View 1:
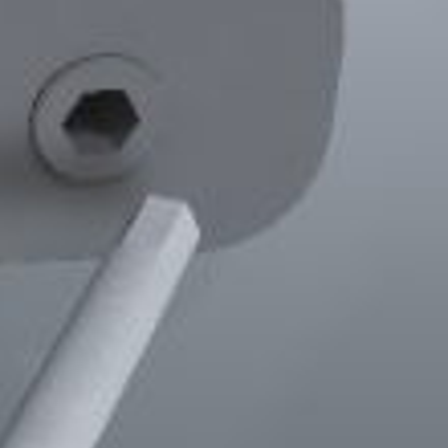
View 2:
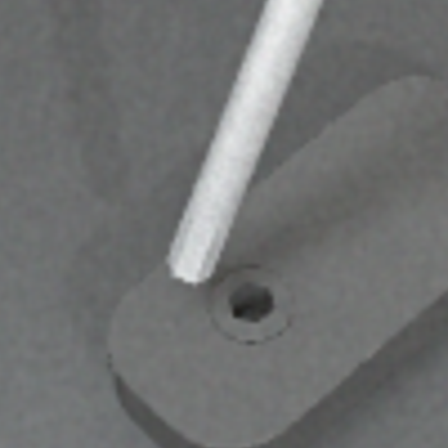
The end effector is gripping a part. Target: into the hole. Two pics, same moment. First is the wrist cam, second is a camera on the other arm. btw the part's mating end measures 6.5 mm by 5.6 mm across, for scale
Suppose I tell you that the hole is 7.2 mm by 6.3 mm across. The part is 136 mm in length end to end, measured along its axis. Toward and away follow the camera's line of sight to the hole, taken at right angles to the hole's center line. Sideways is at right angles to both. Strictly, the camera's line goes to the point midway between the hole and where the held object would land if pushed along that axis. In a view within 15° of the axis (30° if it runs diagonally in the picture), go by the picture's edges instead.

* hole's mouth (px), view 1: [101, 122]
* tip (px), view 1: [165, 225]
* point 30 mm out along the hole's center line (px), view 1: [197, 294]
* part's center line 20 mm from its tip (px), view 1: [106, 332]
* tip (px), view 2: [187, 270]
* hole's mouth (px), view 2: [251, 302]
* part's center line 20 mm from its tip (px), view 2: [232, 157]
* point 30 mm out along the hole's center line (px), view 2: [242, 182]
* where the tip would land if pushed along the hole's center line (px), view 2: [190, 290]
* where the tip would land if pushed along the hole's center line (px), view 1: [148, 195]
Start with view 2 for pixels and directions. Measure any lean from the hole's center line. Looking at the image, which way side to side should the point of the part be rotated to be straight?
Right
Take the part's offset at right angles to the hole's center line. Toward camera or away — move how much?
2.9 mm toward the camera.
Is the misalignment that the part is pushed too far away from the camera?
Yes
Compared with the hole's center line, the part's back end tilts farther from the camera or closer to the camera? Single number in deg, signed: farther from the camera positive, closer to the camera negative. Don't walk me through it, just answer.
+19
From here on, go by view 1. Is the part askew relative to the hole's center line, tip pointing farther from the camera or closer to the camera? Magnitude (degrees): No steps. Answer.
16° farther
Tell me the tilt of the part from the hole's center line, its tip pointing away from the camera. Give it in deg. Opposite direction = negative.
+16
